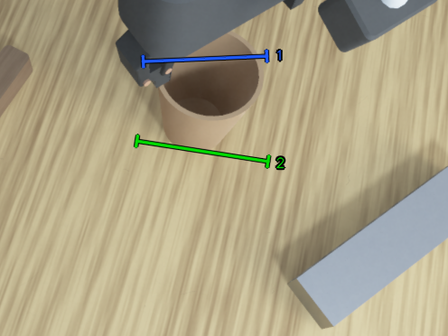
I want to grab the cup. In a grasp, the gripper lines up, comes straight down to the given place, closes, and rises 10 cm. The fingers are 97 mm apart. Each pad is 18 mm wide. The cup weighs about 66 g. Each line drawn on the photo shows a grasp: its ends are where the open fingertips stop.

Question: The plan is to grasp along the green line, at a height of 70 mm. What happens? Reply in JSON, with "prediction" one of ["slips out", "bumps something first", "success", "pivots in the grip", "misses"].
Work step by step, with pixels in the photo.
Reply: Open fingertips: (136, 141) and (268, 161)
Way in: clear.
Between the pads: nothing. They close 6 mm to the side of it.
Answer: {"prediction": "misses"}
